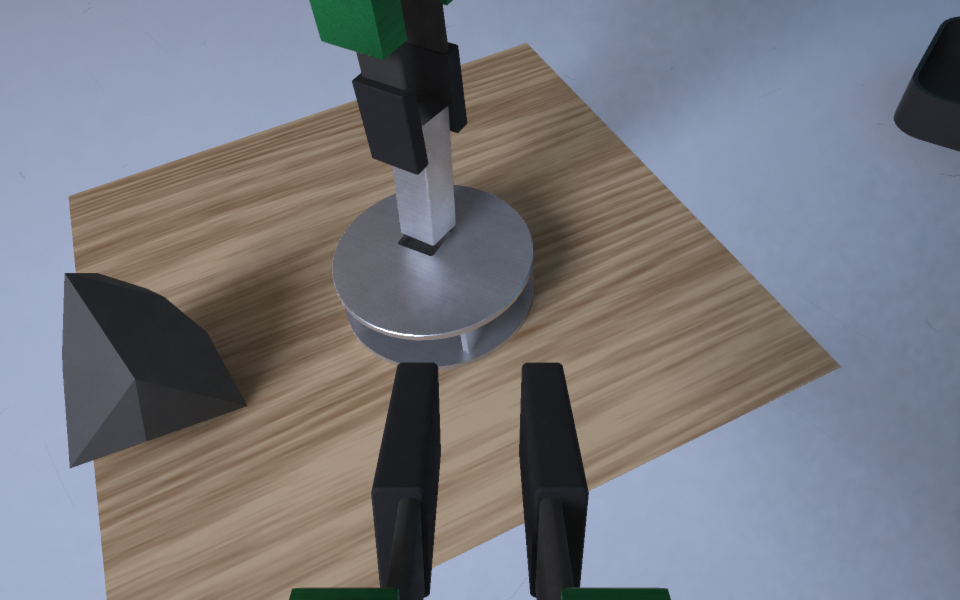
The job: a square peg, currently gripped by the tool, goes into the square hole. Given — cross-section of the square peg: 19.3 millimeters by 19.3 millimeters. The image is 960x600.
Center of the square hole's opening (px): x=425, y=236
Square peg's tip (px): x=428, y=227
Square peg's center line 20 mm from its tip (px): x=425, y=193
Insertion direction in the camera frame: [0.08, 0.62, 0.78]
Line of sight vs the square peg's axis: 51°
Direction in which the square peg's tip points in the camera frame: [0.02, 0.70, 0.71]
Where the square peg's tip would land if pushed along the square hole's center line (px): x=429, y=232
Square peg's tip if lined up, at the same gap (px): x=424, y=231
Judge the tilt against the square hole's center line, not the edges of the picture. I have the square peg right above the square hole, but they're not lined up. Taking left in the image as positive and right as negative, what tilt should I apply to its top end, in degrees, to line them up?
5°
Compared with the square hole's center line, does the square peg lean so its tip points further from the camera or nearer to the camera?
Nearer
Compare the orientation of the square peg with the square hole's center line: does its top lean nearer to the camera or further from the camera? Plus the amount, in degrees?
6° further
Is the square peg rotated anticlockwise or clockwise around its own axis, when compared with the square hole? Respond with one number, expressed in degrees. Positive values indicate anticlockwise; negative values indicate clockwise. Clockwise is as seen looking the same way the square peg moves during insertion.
-3
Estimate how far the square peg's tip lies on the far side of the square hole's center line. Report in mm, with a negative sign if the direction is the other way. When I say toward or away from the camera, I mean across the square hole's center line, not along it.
1.7
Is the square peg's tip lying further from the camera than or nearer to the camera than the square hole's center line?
Further
